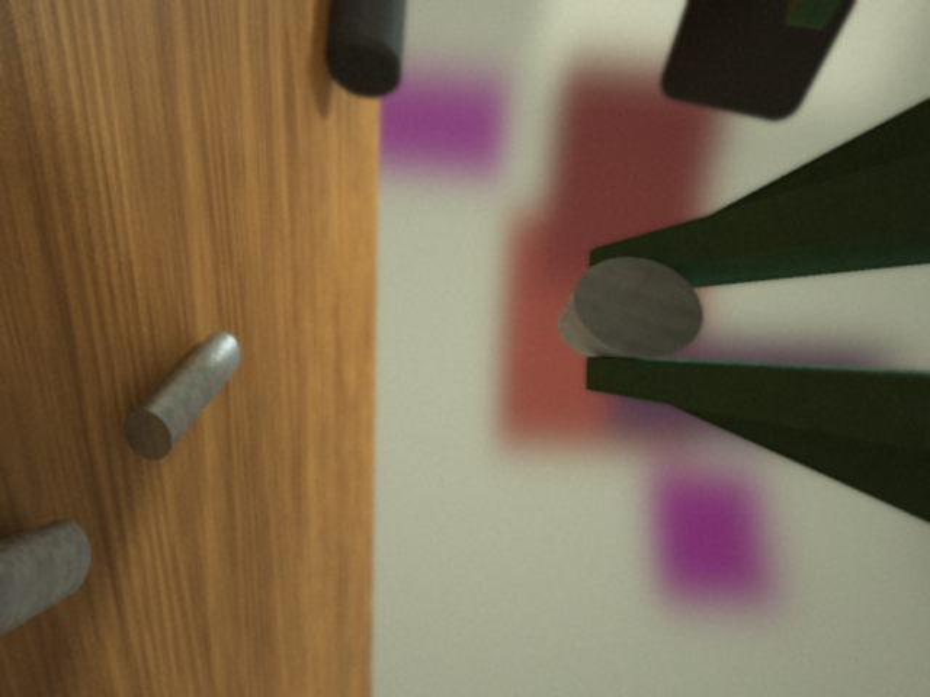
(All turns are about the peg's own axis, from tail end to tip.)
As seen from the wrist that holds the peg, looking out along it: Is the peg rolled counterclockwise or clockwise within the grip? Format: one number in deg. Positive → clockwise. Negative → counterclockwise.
+19.0
